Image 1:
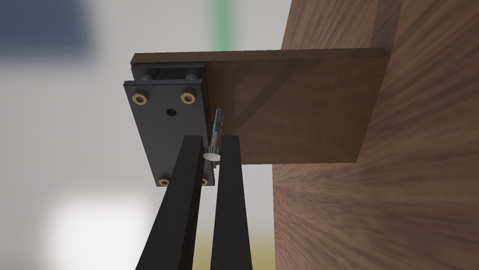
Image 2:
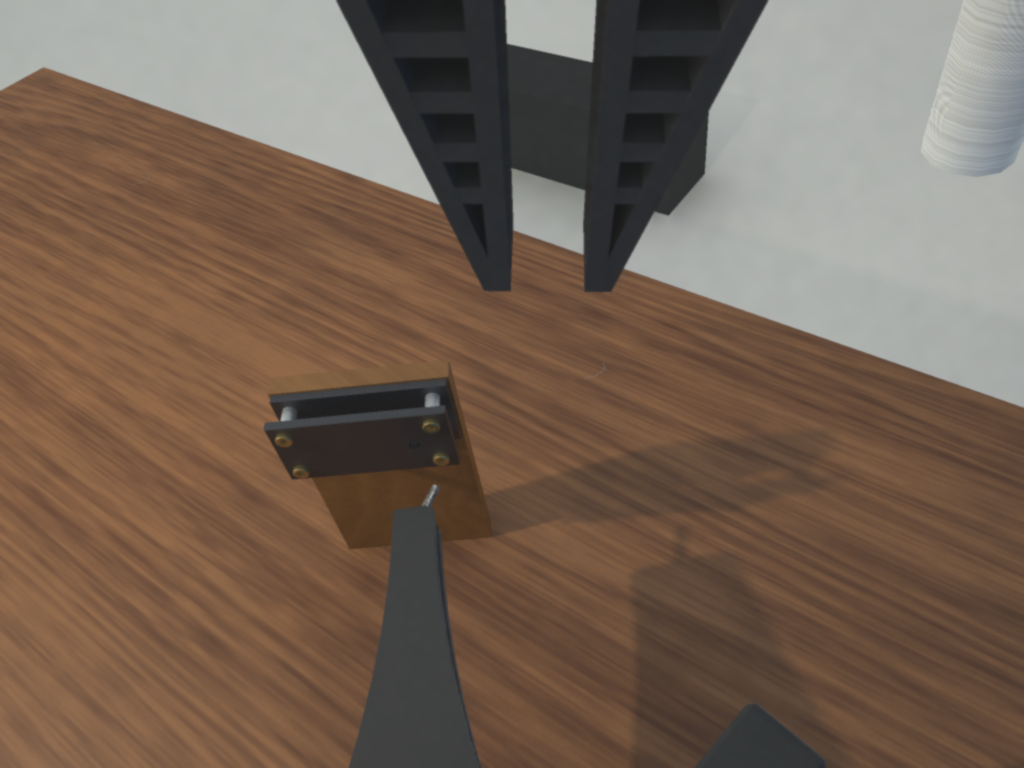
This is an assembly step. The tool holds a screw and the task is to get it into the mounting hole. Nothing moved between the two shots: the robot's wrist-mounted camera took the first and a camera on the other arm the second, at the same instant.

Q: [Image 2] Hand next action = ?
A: Tilt the screw's tail end 21° right and 2° to the far side, pivoting on its tip. Move the screw 8.3 mm left and 18.7 mm to the near side. Then push it straight in.
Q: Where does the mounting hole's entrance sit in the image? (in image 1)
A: (171, 112)
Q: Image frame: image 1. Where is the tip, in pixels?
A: (220, 110)
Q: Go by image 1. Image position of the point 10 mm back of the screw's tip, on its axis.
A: (216, 133)
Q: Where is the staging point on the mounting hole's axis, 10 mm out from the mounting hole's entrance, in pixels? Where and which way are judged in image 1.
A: (167, 129)
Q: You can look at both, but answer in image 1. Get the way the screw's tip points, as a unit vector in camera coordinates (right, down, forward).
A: [0.11, -0.88, 0.46]
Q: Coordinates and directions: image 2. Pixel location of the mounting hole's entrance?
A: (414, 445)
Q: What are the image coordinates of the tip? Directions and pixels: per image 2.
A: (436, 487)
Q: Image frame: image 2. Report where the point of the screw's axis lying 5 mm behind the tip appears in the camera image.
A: (430, 497)
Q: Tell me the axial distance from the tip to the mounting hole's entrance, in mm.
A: 3.9
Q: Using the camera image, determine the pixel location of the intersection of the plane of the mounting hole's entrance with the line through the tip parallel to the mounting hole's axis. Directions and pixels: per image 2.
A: (436, 478)
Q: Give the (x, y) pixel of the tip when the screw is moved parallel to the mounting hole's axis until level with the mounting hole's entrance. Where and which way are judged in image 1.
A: (220, 103)
